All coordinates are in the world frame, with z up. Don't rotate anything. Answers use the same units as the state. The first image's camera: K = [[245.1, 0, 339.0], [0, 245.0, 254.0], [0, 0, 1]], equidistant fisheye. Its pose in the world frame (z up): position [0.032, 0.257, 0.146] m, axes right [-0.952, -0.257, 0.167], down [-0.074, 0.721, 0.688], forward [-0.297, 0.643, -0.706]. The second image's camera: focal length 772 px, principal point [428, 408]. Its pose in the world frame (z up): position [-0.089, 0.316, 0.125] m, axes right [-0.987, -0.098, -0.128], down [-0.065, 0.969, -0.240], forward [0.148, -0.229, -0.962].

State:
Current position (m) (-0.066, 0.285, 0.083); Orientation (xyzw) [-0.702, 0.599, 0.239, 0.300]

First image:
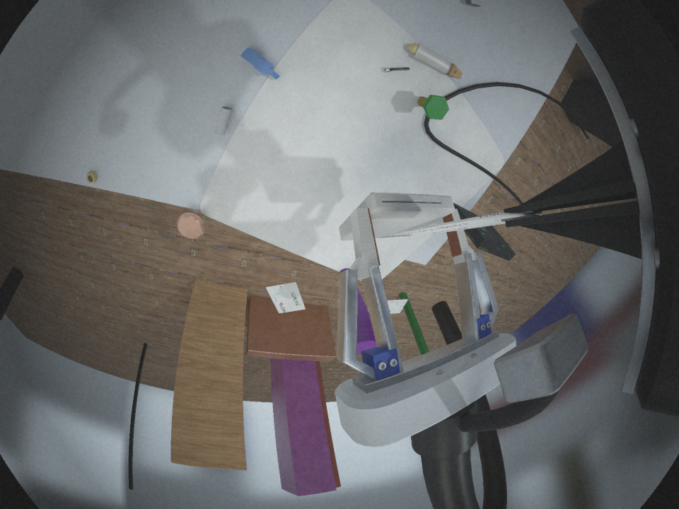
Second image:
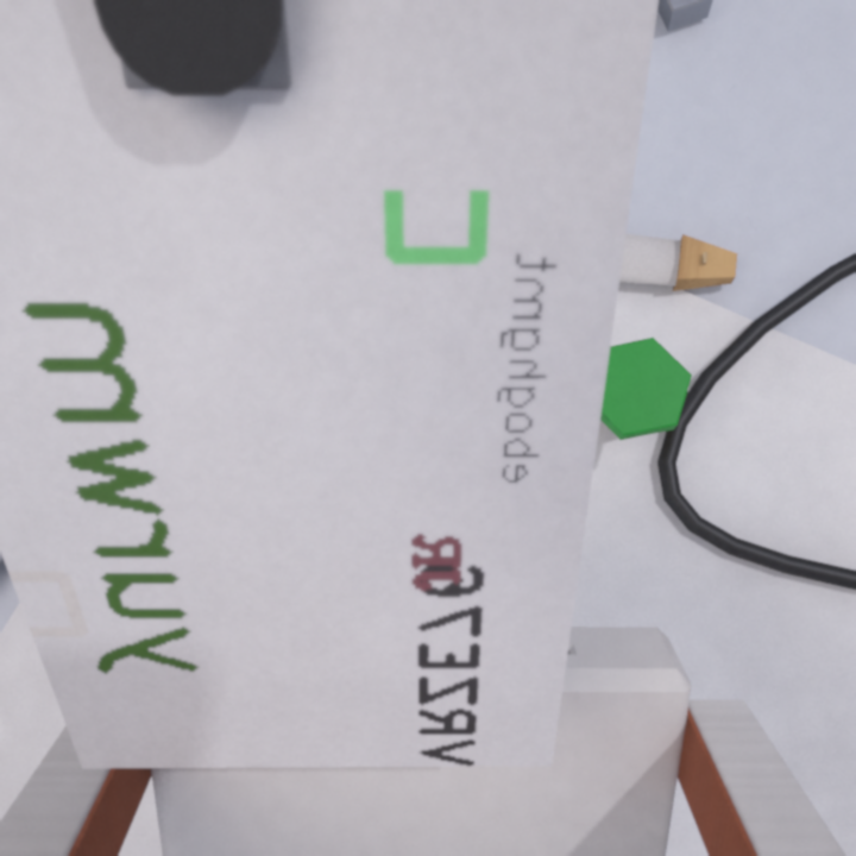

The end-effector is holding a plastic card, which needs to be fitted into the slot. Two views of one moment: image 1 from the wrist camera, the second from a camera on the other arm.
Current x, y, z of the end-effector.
(-0.066, 0.285, 0.083)
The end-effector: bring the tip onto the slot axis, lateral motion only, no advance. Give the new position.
(-0.068, 0.271, 0.062)
